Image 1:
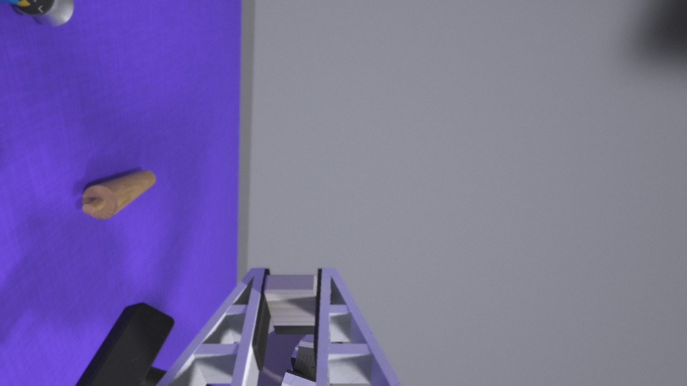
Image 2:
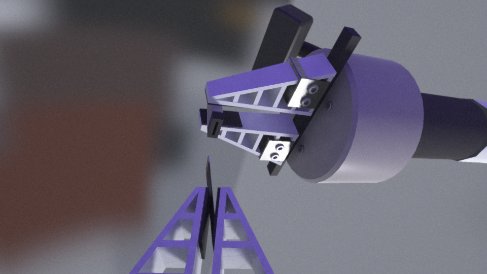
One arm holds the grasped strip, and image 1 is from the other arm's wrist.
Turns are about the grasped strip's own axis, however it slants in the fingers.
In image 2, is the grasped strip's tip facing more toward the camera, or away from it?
away

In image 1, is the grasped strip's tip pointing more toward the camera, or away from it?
toward

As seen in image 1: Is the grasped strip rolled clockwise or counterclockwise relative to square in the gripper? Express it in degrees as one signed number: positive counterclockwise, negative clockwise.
11

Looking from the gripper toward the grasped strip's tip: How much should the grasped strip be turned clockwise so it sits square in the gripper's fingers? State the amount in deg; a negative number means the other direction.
-11
